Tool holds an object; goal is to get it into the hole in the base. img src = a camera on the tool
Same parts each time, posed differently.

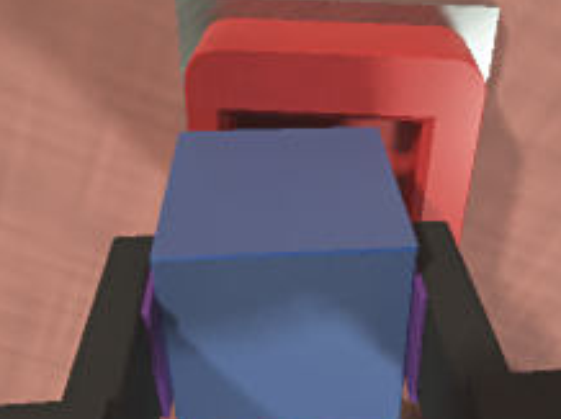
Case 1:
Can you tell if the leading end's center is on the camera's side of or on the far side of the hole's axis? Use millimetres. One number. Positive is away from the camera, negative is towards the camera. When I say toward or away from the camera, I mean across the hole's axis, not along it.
-0.1

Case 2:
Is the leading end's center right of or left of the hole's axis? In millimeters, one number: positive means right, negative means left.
-8.5

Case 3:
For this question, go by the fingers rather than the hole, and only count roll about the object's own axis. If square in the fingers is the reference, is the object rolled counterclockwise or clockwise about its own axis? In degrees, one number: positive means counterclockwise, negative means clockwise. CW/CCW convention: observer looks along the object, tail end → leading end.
-1

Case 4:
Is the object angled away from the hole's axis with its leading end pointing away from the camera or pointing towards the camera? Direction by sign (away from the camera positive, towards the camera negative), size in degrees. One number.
0

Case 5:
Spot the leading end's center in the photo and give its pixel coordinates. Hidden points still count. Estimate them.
(281, 211)

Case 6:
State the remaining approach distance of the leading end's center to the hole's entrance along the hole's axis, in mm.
3.4 mm

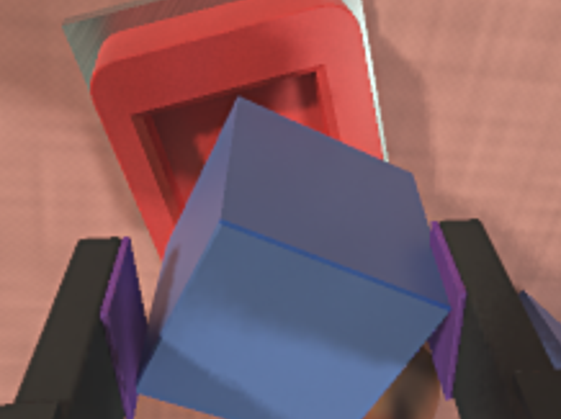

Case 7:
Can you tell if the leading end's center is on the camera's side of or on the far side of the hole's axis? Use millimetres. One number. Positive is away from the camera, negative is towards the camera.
-0.6

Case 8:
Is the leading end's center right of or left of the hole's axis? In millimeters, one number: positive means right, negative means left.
5.4

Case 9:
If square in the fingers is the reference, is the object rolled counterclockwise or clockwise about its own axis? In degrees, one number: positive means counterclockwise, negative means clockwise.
-28

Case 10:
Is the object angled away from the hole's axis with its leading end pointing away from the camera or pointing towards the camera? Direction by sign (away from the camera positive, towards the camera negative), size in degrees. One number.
0

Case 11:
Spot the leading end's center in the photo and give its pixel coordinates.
(286, 208)

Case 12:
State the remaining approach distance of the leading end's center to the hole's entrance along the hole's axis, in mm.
18.8 mm

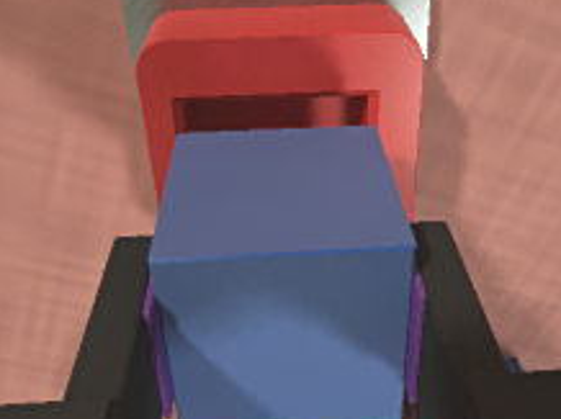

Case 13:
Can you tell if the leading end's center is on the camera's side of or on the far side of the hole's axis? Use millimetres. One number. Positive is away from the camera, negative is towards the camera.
0.0

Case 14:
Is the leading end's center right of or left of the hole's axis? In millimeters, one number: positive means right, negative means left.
0.0

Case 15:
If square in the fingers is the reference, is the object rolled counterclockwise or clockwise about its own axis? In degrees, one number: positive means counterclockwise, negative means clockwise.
0

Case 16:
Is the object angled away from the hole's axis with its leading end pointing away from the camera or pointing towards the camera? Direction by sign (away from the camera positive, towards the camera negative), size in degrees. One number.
0

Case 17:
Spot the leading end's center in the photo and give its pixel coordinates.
(281, 211)

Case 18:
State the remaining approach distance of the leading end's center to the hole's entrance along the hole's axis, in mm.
11.4 mm

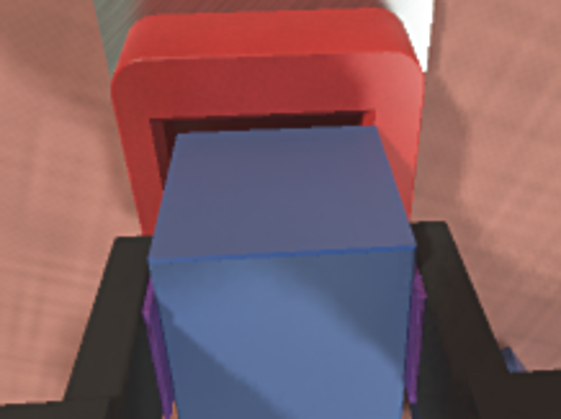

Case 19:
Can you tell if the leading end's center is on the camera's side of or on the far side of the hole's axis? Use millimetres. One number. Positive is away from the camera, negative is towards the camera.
0.7

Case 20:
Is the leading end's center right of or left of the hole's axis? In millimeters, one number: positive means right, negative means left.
2.6

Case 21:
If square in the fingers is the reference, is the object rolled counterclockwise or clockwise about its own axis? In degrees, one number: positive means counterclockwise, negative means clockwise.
0

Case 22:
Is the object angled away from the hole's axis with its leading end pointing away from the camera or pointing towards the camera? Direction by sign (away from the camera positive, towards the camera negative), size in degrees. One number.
7

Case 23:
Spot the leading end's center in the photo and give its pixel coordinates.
(281, 211)

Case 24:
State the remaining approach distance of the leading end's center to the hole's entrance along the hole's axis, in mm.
2.3 mm
